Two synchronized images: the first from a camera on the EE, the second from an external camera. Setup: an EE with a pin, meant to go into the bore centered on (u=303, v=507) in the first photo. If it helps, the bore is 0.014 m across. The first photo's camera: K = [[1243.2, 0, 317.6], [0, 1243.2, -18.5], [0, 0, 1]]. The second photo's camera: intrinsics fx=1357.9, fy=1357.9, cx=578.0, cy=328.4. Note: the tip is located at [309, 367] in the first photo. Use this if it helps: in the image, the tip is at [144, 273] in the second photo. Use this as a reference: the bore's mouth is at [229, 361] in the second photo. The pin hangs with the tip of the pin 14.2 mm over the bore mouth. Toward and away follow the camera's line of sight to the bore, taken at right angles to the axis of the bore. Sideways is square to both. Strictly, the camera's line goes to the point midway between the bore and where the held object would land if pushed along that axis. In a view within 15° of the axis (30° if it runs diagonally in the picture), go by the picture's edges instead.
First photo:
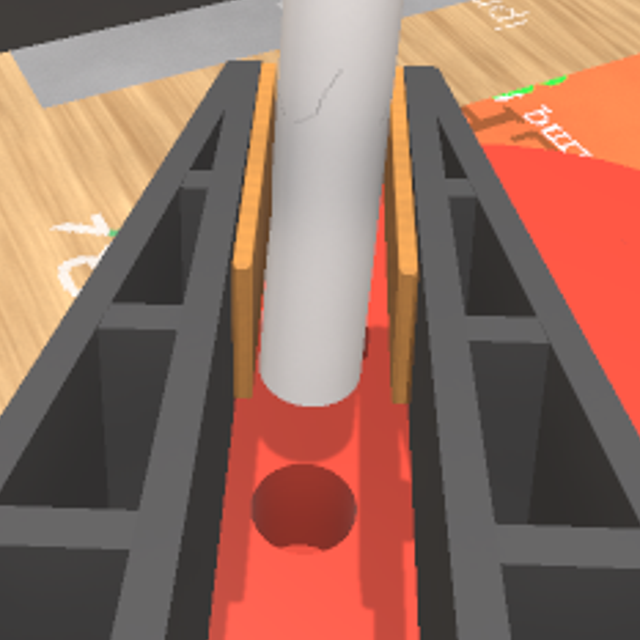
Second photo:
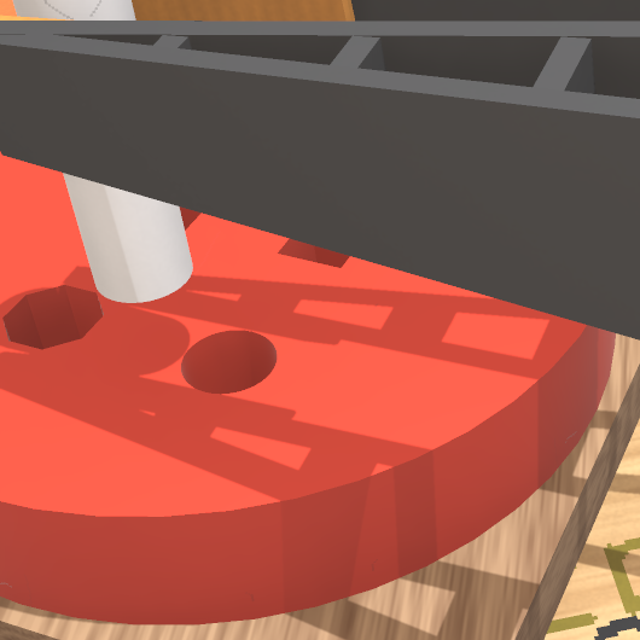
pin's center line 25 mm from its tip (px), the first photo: [323, 219]
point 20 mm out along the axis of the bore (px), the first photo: [309, 400]
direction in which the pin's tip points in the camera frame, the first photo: [-0.07, 0.88, 0.46]
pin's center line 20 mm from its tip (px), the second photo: [112, 153]
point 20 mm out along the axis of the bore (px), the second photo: [206, 254]
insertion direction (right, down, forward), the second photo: [-0.01, 0.75, 0.66]
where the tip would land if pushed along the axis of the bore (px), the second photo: [162, 347]
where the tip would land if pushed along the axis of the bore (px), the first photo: [306, 441]
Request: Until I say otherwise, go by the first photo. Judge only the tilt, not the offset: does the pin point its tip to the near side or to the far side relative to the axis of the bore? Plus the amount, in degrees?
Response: 2° to the near side
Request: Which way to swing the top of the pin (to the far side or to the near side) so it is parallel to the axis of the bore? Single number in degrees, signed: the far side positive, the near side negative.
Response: -2
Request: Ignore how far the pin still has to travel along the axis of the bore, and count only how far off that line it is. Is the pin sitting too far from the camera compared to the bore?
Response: Yes
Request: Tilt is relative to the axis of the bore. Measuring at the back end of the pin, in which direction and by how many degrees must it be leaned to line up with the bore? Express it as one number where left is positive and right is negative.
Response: +2°
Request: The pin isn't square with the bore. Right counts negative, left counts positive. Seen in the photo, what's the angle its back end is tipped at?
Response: -2°
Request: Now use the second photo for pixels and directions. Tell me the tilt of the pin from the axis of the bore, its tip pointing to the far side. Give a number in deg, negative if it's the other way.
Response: -3
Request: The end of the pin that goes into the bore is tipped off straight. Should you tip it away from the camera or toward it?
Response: away
